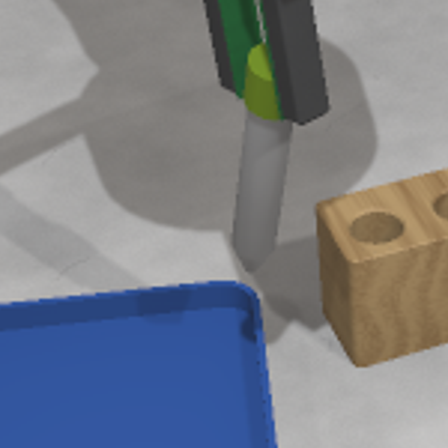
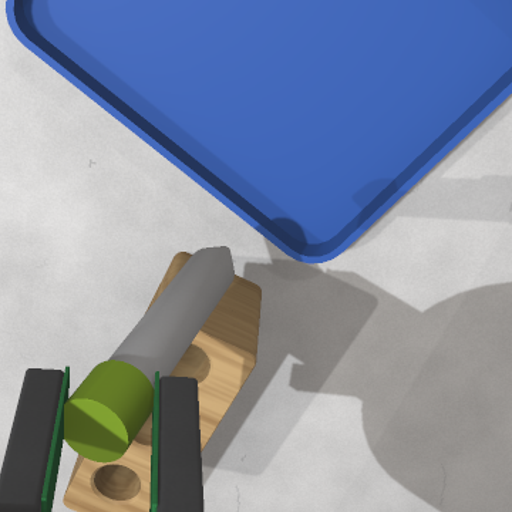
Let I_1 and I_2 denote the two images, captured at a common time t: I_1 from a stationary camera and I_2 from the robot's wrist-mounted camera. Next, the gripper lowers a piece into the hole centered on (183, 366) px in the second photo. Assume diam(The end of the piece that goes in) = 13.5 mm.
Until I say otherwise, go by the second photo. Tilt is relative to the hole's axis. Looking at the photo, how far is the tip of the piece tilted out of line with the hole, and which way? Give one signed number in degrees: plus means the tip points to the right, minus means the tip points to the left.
13.6°
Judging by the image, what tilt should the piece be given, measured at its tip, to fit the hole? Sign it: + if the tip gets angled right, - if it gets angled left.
-13.6°
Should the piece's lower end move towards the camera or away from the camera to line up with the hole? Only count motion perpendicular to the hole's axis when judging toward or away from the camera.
Away
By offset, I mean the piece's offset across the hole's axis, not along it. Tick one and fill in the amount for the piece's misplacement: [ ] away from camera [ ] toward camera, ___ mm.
Toward camera, 44.2 mm
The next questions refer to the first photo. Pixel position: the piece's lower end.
(250, 268)
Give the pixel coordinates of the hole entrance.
(376, 225)
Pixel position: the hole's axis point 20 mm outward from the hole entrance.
(374, 175)
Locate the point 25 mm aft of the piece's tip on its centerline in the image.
(257, 214)
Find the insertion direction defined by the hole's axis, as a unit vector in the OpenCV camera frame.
[-0.02, 0.78, 0.62]
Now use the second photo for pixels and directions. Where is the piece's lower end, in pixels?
(225, 251)
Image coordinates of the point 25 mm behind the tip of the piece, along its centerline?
(195, 291)
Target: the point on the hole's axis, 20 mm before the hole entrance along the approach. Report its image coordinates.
(175, 404)
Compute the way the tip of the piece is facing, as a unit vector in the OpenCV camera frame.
[0.36, -0.46, 0.81]
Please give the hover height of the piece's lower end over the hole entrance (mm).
1.5
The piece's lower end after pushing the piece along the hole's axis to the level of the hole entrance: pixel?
(225, 248)
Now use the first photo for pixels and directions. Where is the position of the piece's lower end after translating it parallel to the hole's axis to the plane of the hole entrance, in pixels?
(250, 272)
